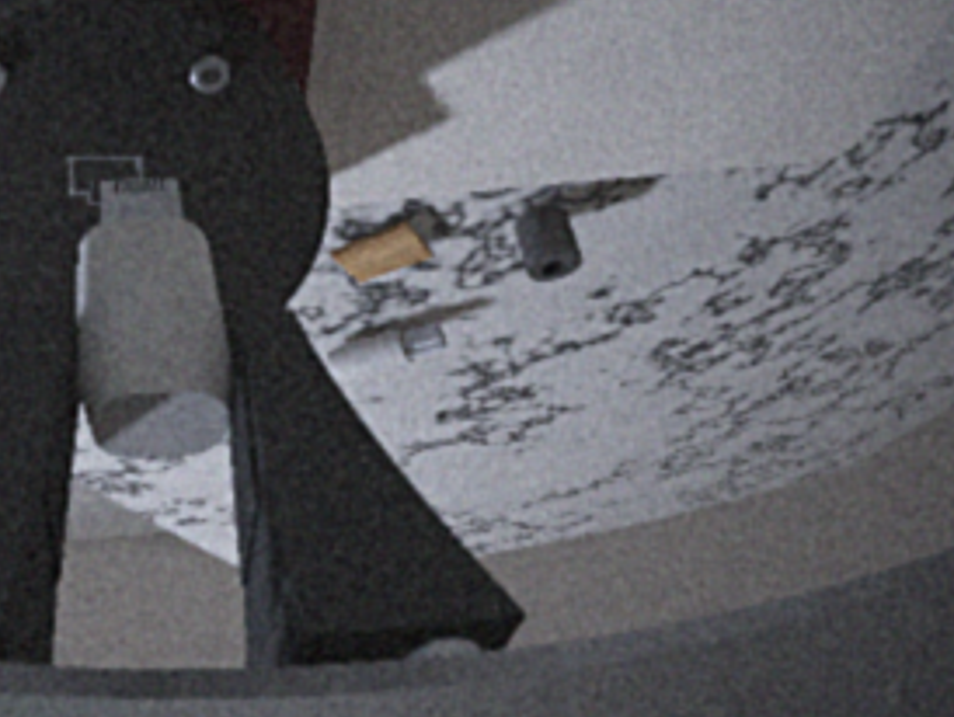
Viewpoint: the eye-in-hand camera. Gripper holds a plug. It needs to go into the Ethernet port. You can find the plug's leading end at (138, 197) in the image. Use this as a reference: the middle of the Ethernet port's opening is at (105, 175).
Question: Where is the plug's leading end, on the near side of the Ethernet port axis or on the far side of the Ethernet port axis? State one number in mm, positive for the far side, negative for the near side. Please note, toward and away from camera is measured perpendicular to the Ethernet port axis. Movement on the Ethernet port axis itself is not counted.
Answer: -5
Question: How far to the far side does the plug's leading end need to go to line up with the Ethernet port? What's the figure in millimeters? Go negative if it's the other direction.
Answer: +5
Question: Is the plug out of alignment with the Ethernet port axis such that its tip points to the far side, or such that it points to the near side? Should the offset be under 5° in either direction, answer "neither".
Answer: neither
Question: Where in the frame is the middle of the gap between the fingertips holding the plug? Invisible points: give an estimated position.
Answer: (154, 347)
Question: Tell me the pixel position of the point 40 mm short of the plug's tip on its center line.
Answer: (155, 381)
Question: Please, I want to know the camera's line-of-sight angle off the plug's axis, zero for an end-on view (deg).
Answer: 32°
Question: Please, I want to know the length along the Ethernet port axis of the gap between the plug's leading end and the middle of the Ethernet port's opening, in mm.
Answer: 16 mm
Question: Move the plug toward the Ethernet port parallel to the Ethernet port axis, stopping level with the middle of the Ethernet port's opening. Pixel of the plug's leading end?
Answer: (135, 147)
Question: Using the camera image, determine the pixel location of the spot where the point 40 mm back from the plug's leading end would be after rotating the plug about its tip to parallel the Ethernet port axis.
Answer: (148, 381)
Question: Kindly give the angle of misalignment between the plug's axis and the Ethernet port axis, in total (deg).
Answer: 1°
